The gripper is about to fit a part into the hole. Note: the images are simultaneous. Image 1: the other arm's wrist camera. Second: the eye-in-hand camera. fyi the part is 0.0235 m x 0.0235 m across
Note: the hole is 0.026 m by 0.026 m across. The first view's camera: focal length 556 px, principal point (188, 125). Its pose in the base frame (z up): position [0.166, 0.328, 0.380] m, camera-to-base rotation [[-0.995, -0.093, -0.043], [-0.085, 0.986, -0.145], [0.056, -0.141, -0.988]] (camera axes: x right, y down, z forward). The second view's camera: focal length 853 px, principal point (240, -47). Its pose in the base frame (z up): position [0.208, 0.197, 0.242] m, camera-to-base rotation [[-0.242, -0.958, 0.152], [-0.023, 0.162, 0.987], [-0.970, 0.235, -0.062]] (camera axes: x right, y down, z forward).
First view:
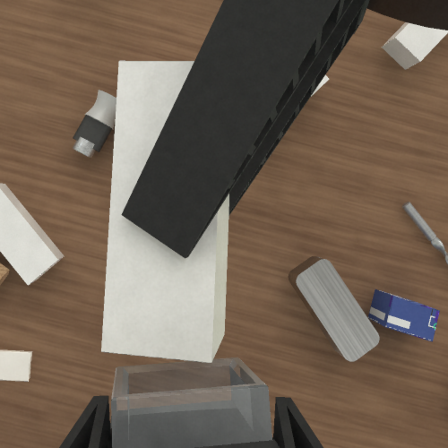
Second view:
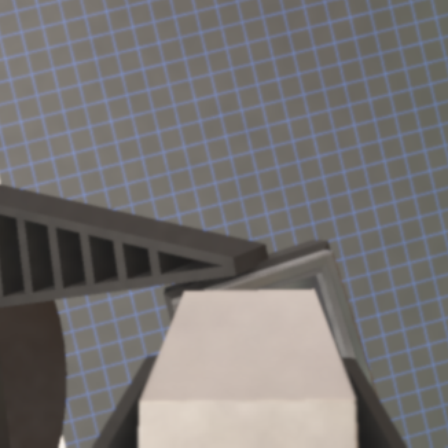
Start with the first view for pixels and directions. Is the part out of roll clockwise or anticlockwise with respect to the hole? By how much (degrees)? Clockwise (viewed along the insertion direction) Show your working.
Across its tip, its midline runs from (117, 338) to (218, 347)
Matched to the hole, that would run from (115, 342) to (218, 344)
So it's rolled about 16° clockwise
So: 16 degrees clockwise
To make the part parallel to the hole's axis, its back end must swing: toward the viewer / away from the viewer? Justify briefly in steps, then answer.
If it were straight, the part would be seen about 81° from end-on
It's seen about 75° from end-on
Its back end leans 81 - 75 = 6° toward the viewer, so its tip points away from the viewer
So: Away
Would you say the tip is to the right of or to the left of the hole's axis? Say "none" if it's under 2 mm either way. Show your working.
Tip at (167, 343), hole at (183, 374)
Gap along the axis ≈ 8.0 mm
Pushed straight in, it lands at (169, 380)
Its miss has a component of 14.8 px to the left
Scale that way ≈ 4.37 px/mm
Offset = 14.8 / 4.37 = 3.4 mm
So: Left
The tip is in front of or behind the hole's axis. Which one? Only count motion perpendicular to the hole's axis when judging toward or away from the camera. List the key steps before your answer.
Tip at (167, 343), hole at (183, 374)
Gap along the axis ≈ 8.0 mm
Pushed straight in, it lands at (169, 380)
Its miss has a component of 5.3 px toward the viewer
Scale that way ≈ 0.97 px/mm
Offset = 5.3 / 0.97 = 5.5 mm
So: In front
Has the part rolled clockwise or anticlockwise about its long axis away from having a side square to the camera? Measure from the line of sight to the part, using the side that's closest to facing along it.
Clockwise
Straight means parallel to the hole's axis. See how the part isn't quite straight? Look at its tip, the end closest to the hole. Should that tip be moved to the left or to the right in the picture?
Right
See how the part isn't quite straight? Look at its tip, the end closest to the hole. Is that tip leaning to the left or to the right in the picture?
Left
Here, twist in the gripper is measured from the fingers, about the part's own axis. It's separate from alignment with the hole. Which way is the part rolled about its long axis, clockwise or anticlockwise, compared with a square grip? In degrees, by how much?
1 degree anticlockwise
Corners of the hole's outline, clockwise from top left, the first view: (128, 368), (229, 360), (249, 382), (127, 392)
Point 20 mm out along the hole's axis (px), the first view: (179, 286)
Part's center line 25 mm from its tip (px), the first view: (172, 231)
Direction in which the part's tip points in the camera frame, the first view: [-0.04, 0.99, -0.12]
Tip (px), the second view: (250, 359)
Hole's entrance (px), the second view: (279, 365)
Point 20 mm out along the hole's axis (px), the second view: (292, 383)
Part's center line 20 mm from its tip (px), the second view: (250, 394)
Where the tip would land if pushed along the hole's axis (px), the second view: (247, 353)
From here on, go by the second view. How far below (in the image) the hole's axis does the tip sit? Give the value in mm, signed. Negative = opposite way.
-2.1
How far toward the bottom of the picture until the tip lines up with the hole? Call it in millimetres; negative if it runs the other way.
2.1
